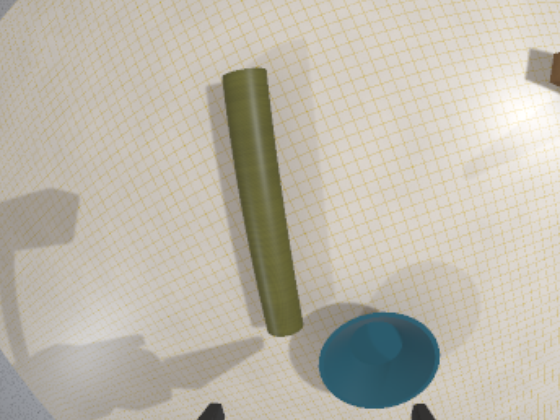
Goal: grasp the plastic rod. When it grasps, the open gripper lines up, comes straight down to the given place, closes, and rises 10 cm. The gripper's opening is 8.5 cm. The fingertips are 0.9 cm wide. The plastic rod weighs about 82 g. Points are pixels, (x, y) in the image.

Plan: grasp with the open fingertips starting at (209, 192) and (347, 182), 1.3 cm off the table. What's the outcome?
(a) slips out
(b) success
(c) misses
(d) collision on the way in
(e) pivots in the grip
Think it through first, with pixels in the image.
Way in: clear.
The fingers overlap it by 1.3 cm from their tips.
Width at the pads: 2.5 cm
Once gripped, the pads press on it about 5° from head-on.
Weight: about 82 g
Center of mass: (263, 208), 1.4 cm horizontally from the middle of where it's gripped
The pads can hold that.
Answer: b
